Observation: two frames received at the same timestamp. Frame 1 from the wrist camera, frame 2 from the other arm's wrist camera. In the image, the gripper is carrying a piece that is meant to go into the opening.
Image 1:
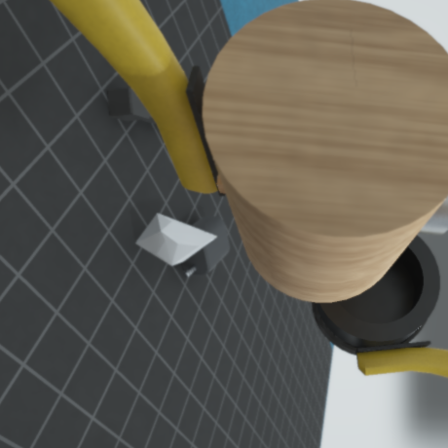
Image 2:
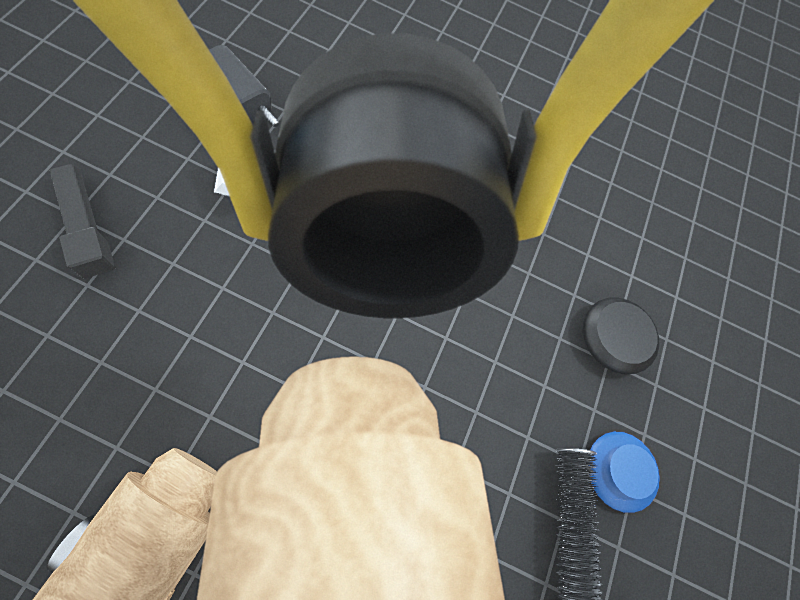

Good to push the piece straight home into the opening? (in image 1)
No. Swing the piece's tail end 4° left and 3° away from the camera, pivoting on its tip. Shift the piece 20.3 mm right and 2.5 mm towards the camera. Then push it straight in.
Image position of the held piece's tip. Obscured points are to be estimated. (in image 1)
[319, 242]
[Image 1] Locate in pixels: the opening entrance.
[377, 277]
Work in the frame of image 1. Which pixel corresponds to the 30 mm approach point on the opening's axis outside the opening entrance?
[389, 245]
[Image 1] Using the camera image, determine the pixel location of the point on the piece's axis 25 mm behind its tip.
[324, 212]
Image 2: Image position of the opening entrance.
[393, 256]
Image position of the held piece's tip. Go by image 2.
[350, 388]
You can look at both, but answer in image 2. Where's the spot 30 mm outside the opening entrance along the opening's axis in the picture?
[392, 426]
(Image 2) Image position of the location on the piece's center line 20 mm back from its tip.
[352, 501]
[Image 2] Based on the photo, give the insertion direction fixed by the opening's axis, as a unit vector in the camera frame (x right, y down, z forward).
[0.00, -0.84, 0.55]
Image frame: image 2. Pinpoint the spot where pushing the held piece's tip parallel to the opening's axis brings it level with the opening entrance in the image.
[354, 312]
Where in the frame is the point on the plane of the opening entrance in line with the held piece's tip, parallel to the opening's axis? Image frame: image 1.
[319, 259]
